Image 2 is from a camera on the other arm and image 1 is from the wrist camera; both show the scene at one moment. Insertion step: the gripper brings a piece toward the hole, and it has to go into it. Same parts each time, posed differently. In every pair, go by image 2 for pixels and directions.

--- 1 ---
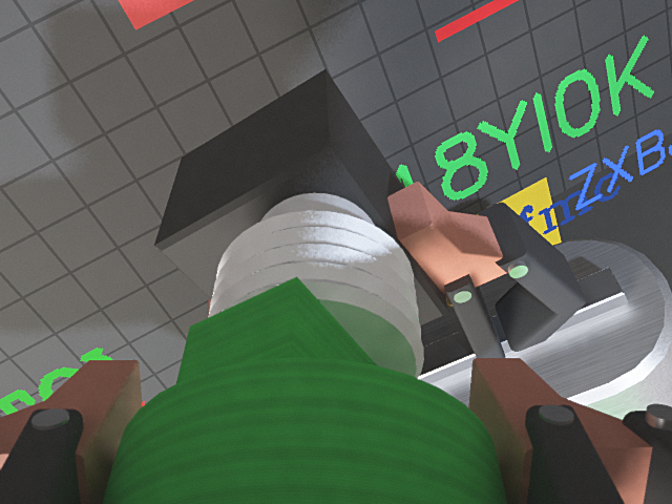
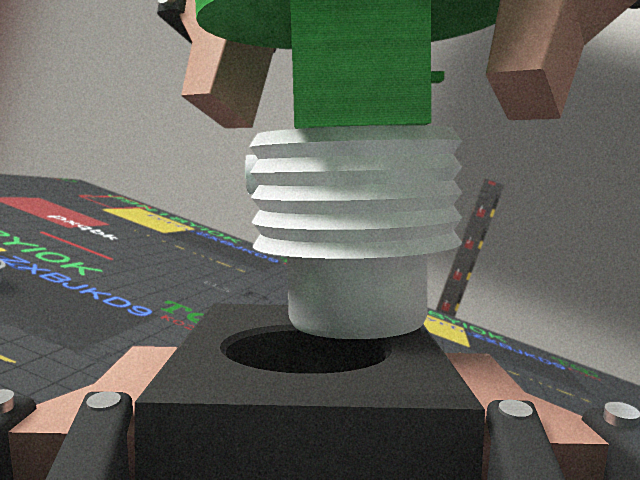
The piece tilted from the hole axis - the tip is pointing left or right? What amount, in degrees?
right, 3°
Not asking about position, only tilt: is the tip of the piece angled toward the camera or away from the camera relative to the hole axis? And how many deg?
away, 1°
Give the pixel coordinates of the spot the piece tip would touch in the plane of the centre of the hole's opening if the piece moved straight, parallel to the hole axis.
x=357, y=324
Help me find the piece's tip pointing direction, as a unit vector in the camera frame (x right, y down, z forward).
[0.03, 0.99, 0.12]

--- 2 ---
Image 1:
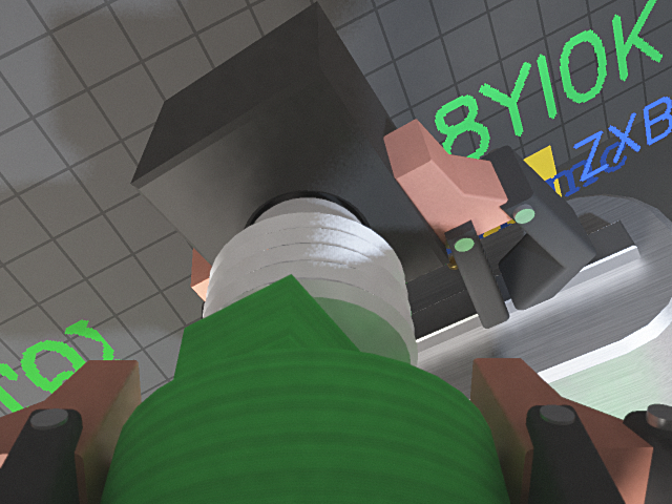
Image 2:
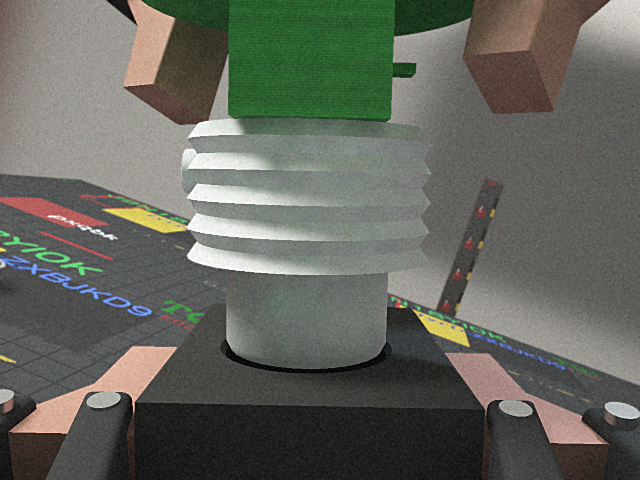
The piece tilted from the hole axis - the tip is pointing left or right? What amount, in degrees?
0°
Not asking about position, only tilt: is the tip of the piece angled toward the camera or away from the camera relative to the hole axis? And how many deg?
0°
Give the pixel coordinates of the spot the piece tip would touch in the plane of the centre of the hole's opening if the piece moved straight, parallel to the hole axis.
x=306, y=345
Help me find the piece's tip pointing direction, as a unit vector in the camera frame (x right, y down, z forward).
[-0.02, 0.99, 0.10]

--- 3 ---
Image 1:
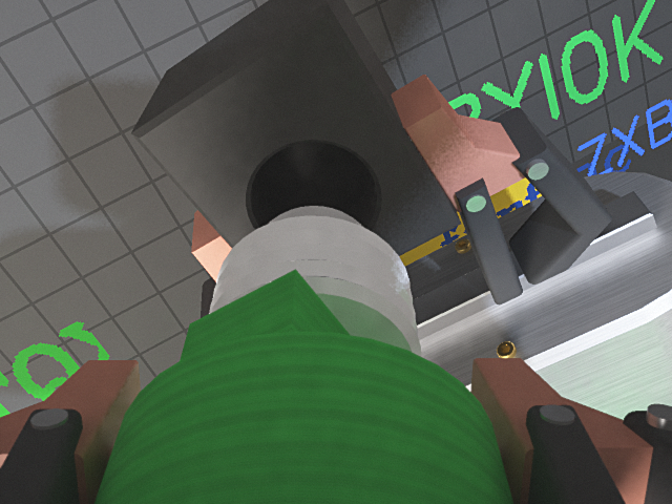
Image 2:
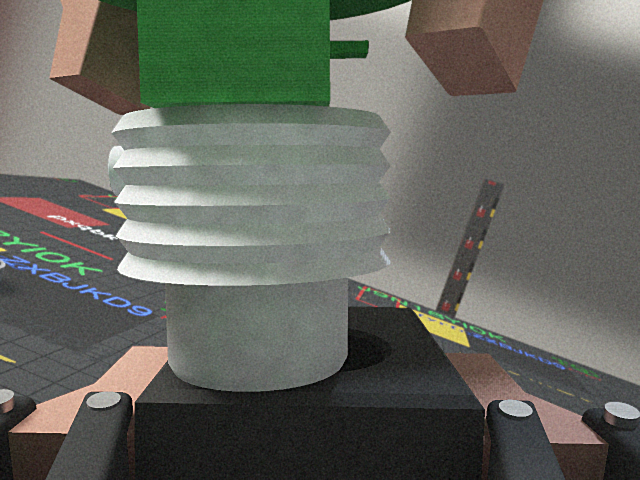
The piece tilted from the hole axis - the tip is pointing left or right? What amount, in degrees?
right, 2°
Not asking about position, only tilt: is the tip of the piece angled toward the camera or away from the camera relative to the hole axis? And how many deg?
0°
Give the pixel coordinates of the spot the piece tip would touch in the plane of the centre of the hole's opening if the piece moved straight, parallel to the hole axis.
x=259, y=365
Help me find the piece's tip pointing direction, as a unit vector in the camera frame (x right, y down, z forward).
[0.01, 0.99, 0.10]
